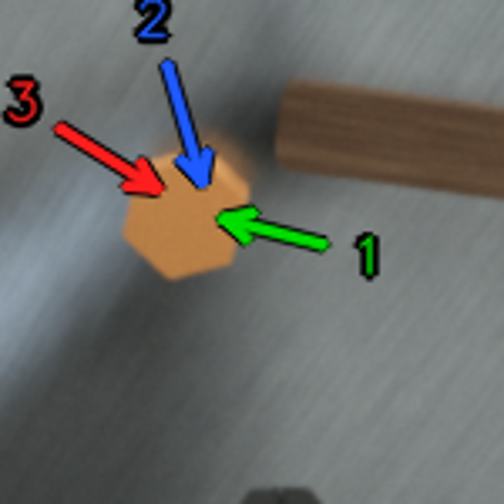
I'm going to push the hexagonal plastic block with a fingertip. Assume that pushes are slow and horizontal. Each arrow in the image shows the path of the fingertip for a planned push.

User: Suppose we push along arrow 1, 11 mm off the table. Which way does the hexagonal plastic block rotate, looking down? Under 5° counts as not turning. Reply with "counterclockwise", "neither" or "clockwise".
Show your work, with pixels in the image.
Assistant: The push goes from [323, 244] to [223, 219].
In the image, it goes mostly left.
The center of mass is at [188, 210].
The push's line passes through the center of mass.
Pushing left, through the center of mass, slides it with almost no turn.
Answer: neither
